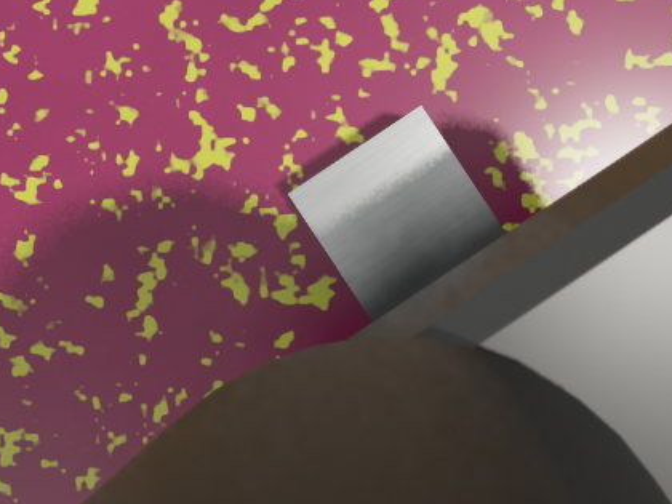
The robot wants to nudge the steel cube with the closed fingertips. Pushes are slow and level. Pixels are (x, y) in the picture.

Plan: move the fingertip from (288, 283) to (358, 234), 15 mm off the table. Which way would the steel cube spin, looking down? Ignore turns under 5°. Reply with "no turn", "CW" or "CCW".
no turn
